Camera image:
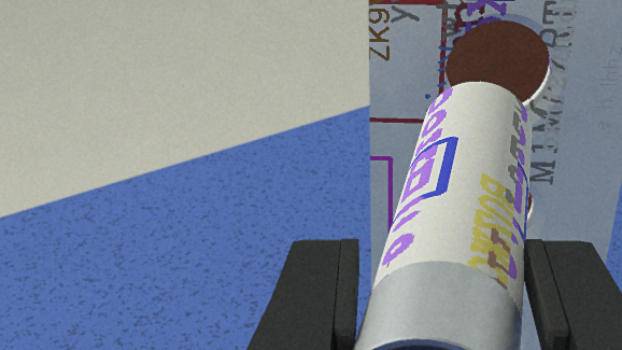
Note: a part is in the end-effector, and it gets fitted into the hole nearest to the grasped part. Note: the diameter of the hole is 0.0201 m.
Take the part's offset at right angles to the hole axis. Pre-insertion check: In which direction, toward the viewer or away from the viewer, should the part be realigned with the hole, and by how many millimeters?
Toward the viewer, 1 mm
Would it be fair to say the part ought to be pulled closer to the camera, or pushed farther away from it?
pulled
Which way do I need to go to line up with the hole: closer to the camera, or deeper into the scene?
Closer to the camera.
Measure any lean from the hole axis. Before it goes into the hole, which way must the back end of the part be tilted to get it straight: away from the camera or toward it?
The back end must be tilted 2° away from the camera.
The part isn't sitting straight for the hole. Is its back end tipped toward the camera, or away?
Toward
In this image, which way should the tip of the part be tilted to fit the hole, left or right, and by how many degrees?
Left, 7 degrees
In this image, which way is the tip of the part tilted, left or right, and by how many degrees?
Right, 7 degrees
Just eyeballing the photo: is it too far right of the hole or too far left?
It's too far left.
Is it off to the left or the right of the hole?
left
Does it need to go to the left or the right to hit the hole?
right
